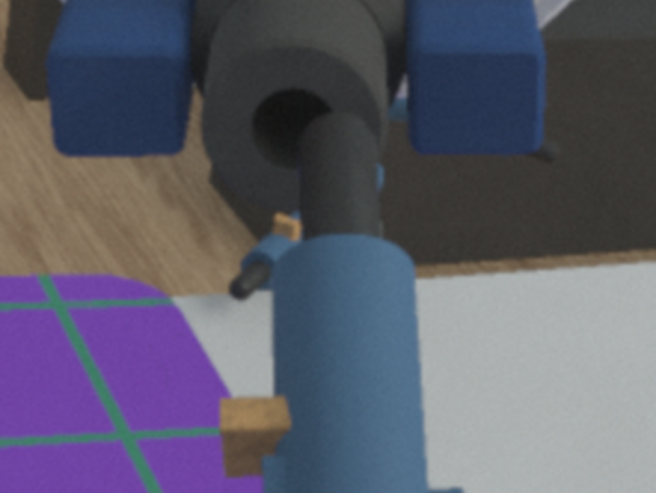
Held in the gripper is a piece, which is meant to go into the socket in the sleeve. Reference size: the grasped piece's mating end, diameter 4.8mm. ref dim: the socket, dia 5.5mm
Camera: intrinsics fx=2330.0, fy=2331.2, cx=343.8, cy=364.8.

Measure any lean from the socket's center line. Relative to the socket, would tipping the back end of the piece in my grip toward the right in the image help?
No
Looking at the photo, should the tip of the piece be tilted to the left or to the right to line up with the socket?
To the right.
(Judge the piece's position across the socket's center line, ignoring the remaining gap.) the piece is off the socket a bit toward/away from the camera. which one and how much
toward, 1 mm
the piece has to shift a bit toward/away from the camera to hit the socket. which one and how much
away, 1 mm
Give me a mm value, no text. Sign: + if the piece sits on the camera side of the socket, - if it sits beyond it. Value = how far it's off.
1
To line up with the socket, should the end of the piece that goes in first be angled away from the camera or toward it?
away
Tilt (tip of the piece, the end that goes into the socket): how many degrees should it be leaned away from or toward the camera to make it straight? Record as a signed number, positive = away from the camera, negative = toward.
29°
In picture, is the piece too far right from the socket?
Yes
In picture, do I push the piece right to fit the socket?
No
